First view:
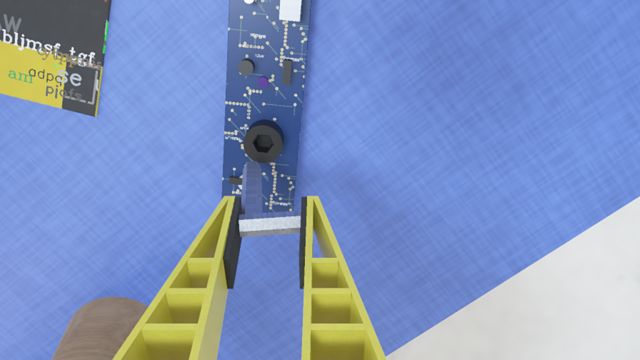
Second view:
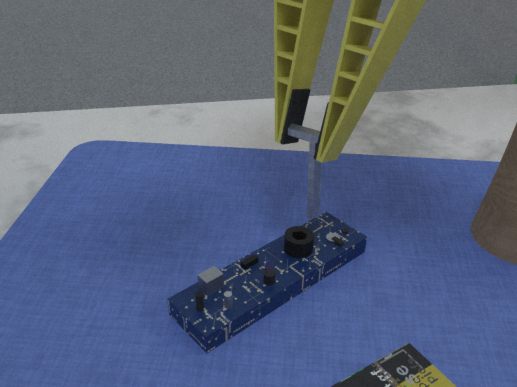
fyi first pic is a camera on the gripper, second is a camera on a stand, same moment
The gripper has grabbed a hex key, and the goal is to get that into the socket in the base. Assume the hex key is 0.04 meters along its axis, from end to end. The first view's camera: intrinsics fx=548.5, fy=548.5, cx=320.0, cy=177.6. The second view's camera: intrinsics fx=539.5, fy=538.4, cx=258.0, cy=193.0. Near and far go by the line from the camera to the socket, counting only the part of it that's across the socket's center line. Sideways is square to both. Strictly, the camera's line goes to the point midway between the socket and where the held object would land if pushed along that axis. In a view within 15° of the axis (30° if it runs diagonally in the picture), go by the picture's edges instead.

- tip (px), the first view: (252, 168)
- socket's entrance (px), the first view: (262, 144)
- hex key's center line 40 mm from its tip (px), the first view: (251, 230)
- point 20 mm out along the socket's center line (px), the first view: (256, 163)
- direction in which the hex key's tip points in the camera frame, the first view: [-0.10, -0.42, 0.90]
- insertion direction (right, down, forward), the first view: [0.00, -0.35, 0.94]
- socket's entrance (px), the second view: (299, 234)
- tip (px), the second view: (313, 216)
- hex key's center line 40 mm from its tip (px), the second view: (316, 130)
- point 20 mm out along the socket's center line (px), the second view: (301, 198)
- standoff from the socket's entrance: 9.1 mm
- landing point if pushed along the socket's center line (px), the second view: (311, 232)
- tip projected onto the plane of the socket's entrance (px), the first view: (255, 159)

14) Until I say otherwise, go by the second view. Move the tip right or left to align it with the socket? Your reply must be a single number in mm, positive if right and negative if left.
-5.4

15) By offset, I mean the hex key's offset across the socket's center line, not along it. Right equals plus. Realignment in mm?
-5.4 mm

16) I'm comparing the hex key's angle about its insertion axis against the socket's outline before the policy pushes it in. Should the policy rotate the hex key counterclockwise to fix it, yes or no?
No.

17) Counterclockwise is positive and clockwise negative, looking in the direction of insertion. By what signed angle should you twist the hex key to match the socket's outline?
-7°

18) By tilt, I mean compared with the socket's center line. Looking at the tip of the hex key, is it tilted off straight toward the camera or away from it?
Toward

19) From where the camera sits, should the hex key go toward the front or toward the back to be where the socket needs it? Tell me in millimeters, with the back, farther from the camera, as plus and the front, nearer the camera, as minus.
-2.7 mm

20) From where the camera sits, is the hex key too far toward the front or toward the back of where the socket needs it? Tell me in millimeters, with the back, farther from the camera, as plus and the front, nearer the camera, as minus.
+2.7 mm

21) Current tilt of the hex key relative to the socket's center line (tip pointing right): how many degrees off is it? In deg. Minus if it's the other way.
2
